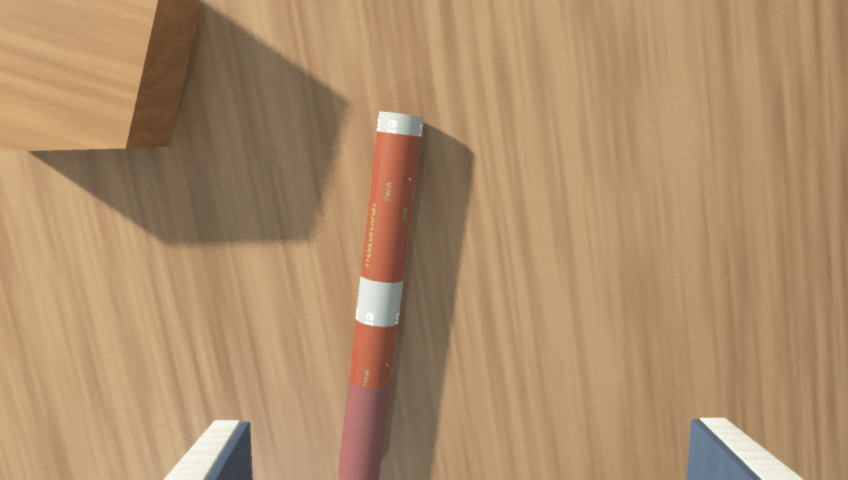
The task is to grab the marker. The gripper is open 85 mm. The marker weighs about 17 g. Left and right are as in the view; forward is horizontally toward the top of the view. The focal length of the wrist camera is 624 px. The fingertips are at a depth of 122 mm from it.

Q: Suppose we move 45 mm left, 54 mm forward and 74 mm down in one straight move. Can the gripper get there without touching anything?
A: Yes.
